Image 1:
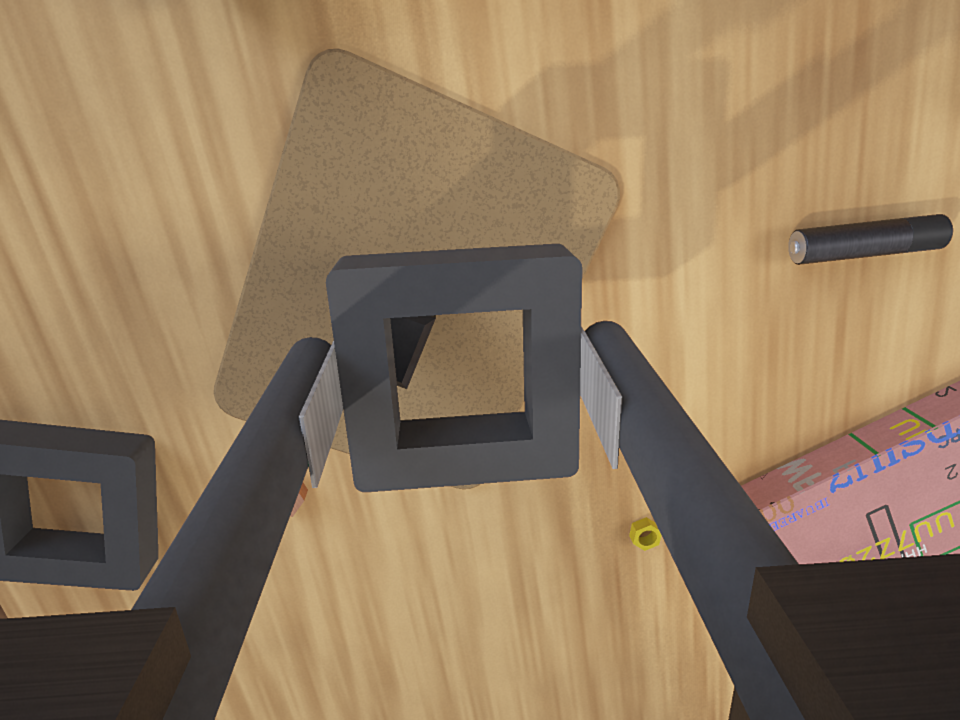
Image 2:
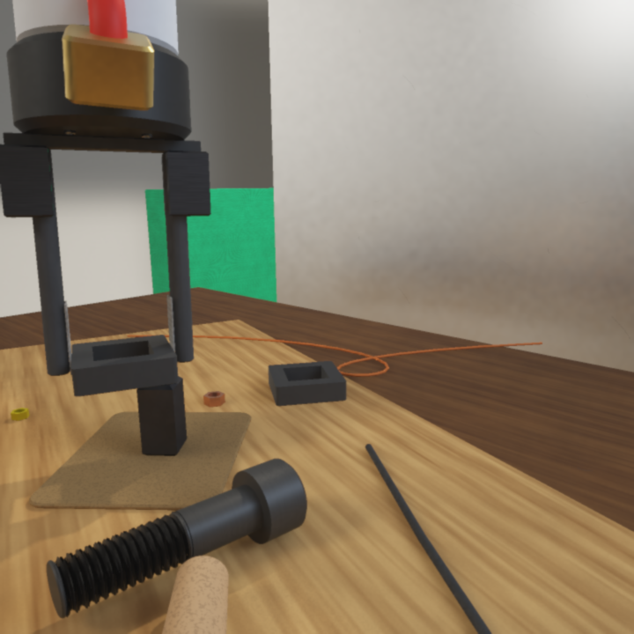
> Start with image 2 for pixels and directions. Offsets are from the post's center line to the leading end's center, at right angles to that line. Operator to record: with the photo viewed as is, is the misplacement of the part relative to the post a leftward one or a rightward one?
Leftward
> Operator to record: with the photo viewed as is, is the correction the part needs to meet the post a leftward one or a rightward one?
Rightward
